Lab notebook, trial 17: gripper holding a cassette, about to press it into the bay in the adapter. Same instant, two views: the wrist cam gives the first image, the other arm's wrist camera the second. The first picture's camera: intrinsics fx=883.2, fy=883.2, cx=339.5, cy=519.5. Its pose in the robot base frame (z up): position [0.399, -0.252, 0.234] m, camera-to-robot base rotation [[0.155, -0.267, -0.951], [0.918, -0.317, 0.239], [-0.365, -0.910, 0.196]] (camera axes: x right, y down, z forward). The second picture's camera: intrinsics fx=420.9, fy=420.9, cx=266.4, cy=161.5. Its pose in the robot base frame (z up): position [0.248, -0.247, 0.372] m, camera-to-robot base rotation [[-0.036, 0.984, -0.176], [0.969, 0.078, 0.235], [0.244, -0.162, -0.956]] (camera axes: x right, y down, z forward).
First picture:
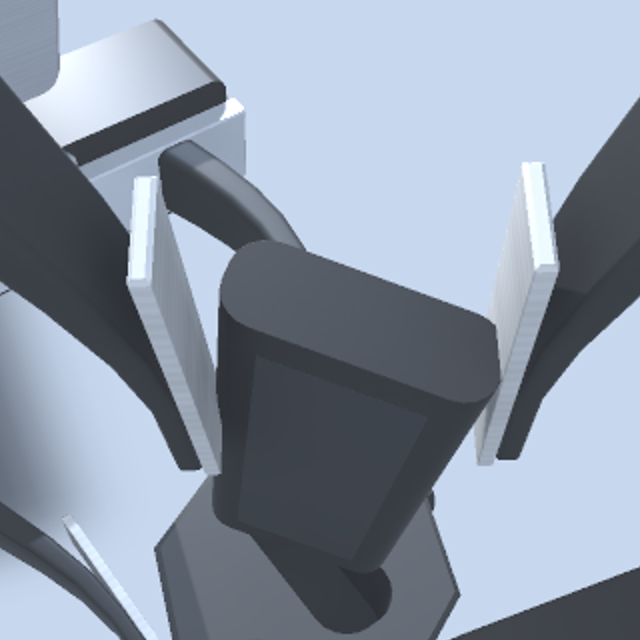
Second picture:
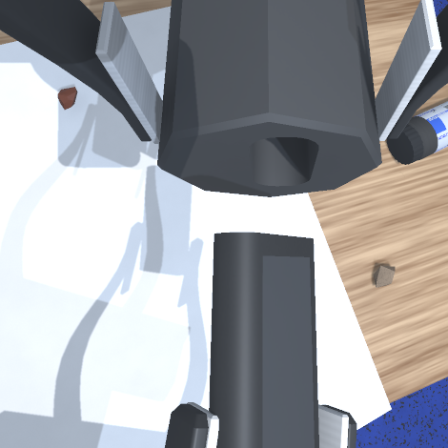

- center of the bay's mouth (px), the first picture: [315, 550]
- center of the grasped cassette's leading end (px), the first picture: [302, 519]
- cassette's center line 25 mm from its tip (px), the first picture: [320, 464]
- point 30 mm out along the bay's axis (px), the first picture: [325, 480]
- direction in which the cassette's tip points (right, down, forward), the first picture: [-0.15, 0.34, 0.93]
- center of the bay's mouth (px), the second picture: [282, 165]
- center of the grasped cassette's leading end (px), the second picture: [267, 236]
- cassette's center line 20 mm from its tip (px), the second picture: [267, 320]
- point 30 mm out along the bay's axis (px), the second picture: [285, 281]
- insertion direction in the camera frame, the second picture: [-0.01, -0.94, 0.35]
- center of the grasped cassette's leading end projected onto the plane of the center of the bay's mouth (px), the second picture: [267, 165]
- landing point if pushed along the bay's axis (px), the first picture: [297, 560]
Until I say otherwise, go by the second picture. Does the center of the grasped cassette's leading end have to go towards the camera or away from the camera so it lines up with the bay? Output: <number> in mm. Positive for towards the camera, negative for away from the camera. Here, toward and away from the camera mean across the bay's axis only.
0
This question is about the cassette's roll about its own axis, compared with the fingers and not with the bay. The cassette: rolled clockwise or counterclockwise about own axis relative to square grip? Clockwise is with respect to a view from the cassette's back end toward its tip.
clockwise
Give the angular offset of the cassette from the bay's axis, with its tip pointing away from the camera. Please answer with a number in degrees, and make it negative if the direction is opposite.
-6
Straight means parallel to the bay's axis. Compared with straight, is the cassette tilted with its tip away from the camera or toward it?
It's tilted with its tip toward the camera.
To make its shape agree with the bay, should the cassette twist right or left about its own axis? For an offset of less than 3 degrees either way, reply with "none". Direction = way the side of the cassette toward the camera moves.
right
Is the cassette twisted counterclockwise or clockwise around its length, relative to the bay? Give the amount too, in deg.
35 degrees counterclockwise
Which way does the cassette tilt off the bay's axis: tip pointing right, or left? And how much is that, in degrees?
1 degree right
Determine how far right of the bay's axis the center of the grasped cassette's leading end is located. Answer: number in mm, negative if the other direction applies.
-4
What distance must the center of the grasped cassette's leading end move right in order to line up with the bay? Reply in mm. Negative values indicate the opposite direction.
4
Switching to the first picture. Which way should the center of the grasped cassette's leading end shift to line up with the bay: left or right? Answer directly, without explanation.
right
